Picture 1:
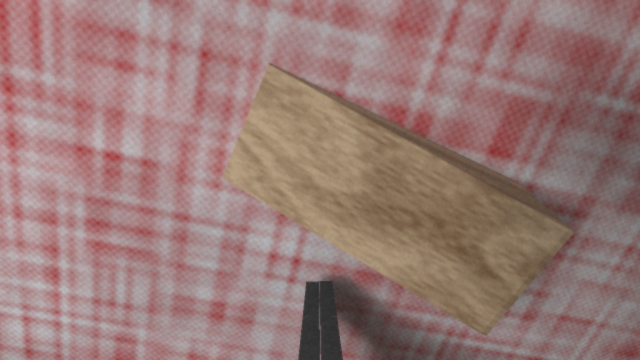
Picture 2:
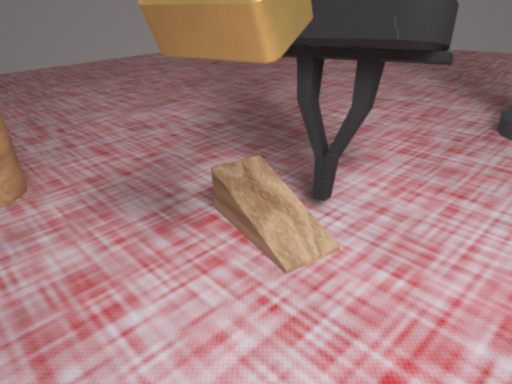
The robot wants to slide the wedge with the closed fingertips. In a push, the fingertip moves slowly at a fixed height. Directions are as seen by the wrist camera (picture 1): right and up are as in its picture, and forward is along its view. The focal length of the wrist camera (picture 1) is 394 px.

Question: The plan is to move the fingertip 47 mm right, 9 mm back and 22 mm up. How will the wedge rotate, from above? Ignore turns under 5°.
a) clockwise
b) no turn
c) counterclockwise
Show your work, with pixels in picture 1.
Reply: The push goes from (319, 292) to (456, 236).
In picture 1, it goes mostly right.
The center of mass is at (410, 207). Projected to the push's height, it's at (407, 201).
The push's line passes below the center of mass.
Pushing right, below the center of mass, turns it counterclockwise.
Answer: c

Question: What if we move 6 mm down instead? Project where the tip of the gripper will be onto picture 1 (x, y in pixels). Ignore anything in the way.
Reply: (319, 307)
